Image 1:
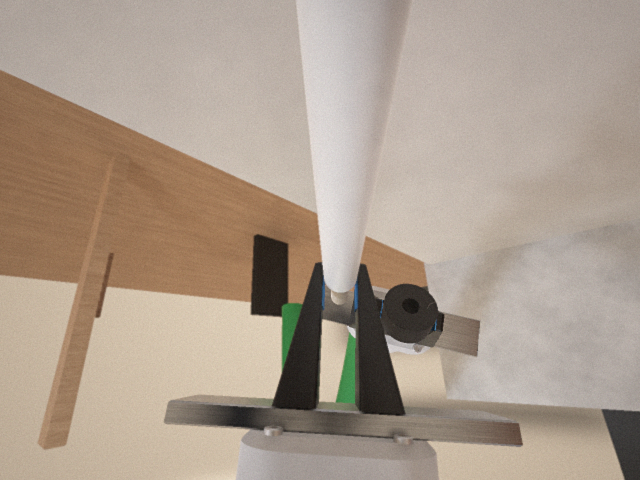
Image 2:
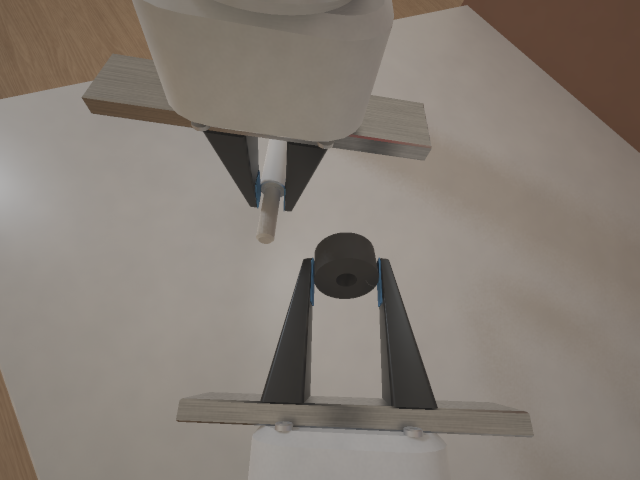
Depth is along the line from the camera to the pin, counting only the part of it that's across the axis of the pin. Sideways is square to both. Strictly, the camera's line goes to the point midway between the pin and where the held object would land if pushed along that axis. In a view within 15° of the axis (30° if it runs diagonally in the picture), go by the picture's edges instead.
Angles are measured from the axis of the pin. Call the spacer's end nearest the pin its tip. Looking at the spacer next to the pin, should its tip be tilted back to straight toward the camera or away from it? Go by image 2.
Its tip should be tilted back toward the camera.
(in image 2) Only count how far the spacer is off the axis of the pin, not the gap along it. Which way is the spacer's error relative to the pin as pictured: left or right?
Right
